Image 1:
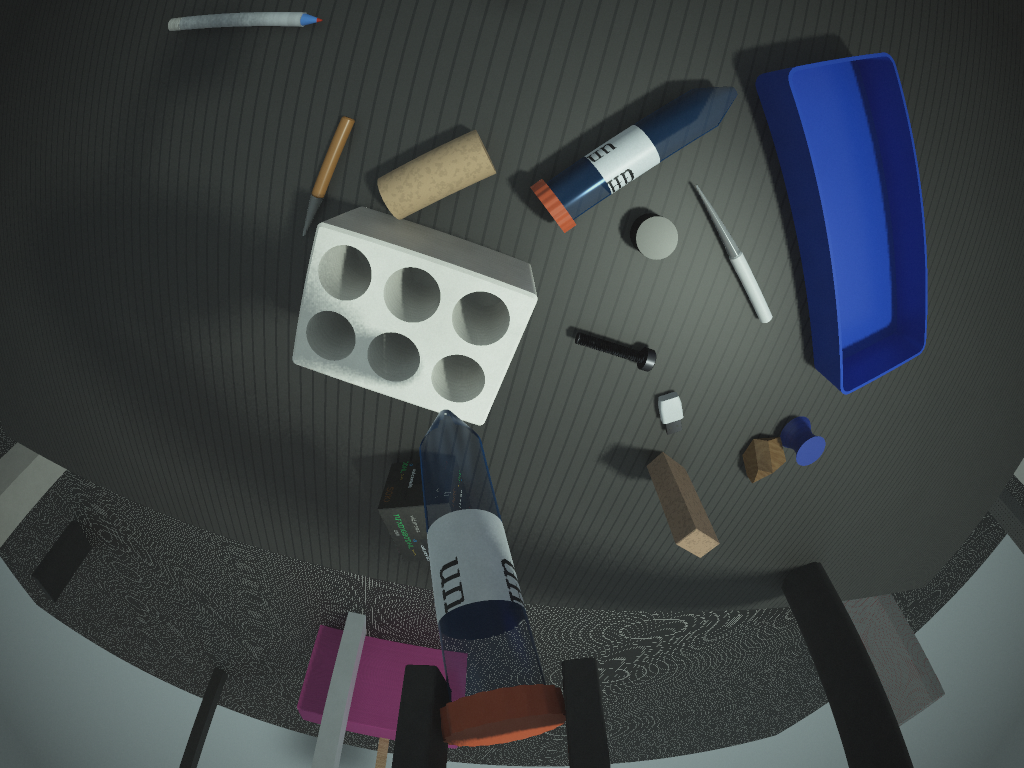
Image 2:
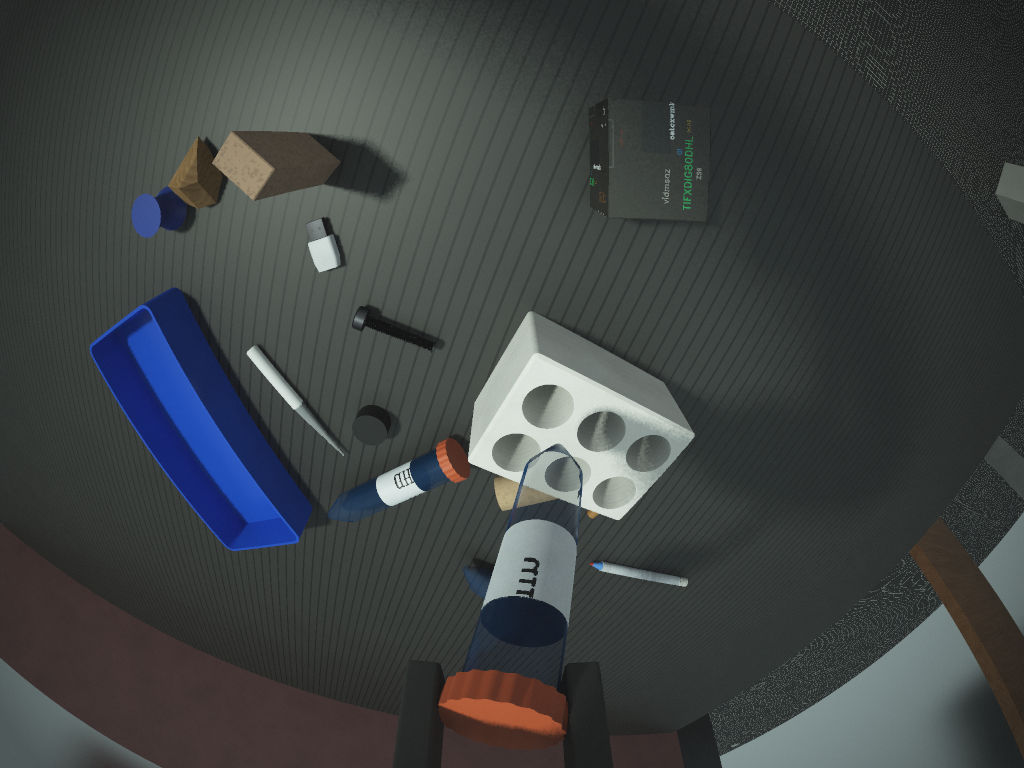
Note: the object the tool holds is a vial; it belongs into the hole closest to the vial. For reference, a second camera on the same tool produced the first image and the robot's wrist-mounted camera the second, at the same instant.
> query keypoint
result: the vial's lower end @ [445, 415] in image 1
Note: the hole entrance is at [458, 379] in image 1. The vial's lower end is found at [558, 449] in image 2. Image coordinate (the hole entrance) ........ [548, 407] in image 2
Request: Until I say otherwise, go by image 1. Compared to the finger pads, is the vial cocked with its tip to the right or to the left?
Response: left

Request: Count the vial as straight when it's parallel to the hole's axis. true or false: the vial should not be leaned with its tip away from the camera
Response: false

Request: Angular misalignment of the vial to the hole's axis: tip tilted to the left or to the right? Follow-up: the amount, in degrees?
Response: 12° left
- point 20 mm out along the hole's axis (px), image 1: [453, 399]
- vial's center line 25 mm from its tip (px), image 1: [451, 452]
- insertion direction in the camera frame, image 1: [-0.01, -0.49, 0.87]
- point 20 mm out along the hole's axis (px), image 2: [551, 428]
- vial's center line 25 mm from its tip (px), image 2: [552, 480]
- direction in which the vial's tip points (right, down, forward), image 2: [0.18, -0.39, 0.90]
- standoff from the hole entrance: 34.9 mm
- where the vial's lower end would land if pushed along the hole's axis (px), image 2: [551, 409]
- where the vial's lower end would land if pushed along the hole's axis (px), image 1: [453, 377]
